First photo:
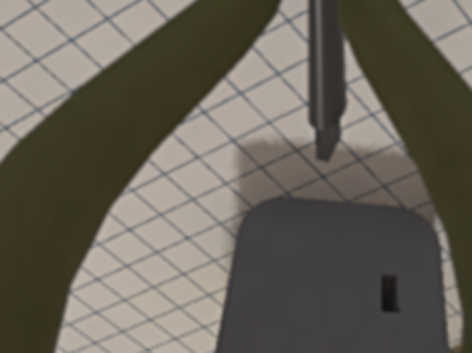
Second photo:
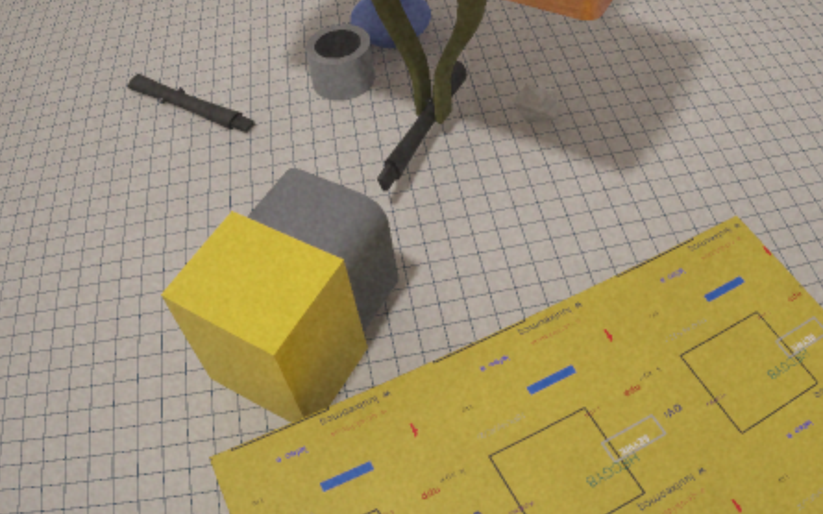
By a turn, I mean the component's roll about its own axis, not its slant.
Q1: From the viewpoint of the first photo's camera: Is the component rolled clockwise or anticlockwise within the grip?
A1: clockwise

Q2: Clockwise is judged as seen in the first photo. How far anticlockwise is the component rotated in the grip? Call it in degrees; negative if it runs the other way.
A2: -18

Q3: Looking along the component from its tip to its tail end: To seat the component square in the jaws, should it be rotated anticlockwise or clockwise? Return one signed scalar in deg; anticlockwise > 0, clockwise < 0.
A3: -18
